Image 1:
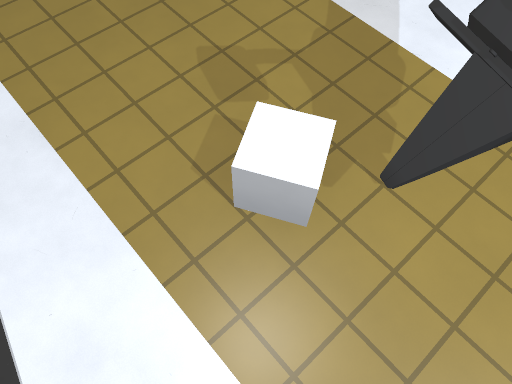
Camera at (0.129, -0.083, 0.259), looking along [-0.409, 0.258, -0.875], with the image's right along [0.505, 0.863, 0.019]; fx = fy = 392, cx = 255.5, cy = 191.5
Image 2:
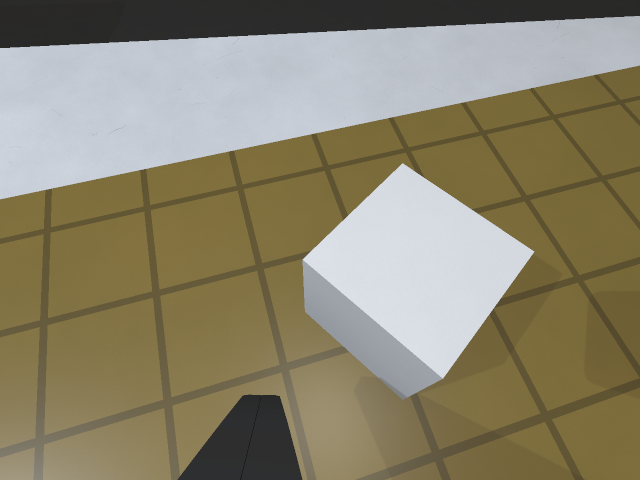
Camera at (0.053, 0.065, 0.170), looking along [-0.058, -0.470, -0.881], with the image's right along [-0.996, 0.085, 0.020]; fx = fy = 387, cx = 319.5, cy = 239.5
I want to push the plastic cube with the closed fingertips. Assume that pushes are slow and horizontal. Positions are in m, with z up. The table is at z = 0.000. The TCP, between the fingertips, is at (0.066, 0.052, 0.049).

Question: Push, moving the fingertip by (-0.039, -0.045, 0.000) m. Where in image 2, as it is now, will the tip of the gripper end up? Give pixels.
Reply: (373, 254)

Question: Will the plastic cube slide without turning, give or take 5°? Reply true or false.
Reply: false

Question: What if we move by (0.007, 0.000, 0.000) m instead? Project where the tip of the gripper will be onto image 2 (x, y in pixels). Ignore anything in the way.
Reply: (237, 403)

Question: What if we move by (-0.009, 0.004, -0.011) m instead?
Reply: (295, 415)
